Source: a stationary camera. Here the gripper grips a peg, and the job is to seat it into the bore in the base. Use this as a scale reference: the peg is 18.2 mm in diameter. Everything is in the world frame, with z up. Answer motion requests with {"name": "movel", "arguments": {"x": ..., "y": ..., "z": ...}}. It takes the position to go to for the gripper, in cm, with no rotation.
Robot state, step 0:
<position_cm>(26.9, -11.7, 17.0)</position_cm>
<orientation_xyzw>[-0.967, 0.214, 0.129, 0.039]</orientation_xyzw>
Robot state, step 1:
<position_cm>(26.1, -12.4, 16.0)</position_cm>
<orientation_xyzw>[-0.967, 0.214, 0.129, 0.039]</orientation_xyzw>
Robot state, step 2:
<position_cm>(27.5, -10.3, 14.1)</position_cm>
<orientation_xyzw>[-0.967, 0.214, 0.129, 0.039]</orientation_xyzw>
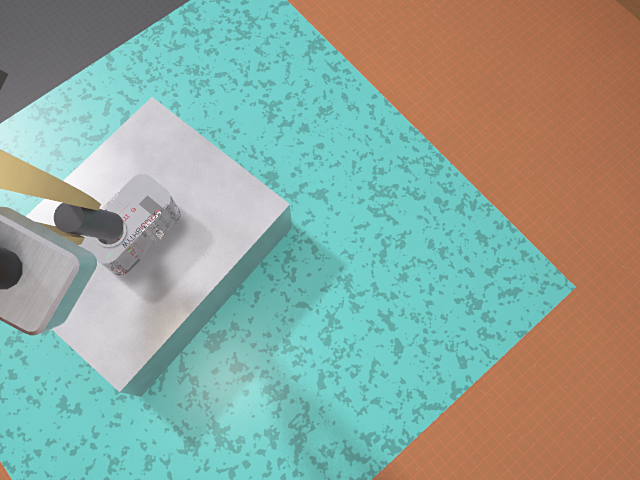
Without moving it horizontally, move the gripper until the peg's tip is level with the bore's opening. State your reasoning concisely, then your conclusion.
Now at (27.5, -10.3, 14.1)
Move by (0.0, 0.0, -2.4)
x: 27.5 + 0.0 = 27.5
y: -10.3 + 0.0 = -10.3
z: 14.1 - 2.4 = 11.7
Answer: {"name": "movel", "arguments": {"x": 27.5, "y": -10.3, "z": 11.7}}
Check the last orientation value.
[-0.967, 0.214, 0.129, 0.039]
